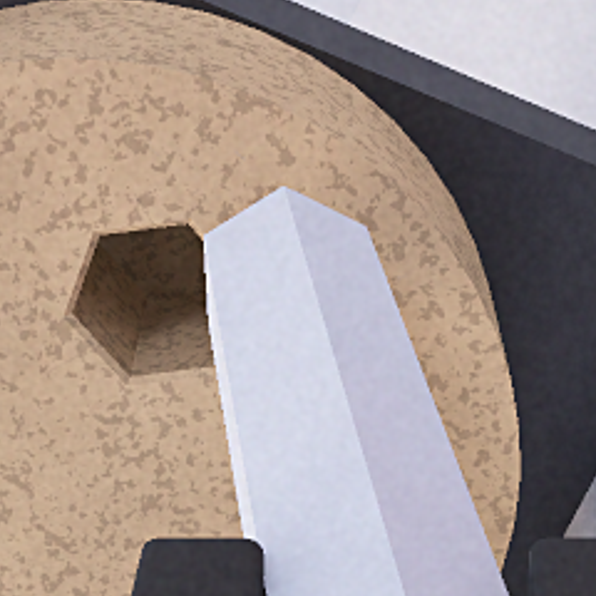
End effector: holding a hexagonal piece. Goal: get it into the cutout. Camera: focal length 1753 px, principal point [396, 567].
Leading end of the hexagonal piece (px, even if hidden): [285, 271]
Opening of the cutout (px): [158, 304]
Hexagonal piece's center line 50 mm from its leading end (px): [357, 540]
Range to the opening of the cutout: 18.4 cm
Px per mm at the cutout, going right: 9.8
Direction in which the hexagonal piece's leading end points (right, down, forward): [-0.16, -0.53, 0.83]
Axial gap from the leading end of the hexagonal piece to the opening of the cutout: 9.3 mm
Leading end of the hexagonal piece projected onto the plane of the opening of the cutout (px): [287, 238]
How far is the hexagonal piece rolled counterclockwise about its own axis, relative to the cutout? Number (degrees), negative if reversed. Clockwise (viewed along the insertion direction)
+23
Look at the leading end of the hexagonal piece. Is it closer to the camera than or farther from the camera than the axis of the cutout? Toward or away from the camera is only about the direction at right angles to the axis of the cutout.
Closer
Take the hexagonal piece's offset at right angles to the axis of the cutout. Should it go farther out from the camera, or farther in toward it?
Farther out from the camera, 9.0 mm.
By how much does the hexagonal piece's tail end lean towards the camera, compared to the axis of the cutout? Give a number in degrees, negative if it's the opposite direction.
-1
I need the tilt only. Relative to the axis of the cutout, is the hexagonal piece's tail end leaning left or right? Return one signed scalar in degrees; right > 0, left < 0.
+7
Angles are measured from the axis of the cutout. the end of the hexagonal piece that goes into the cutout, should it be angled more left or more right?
right
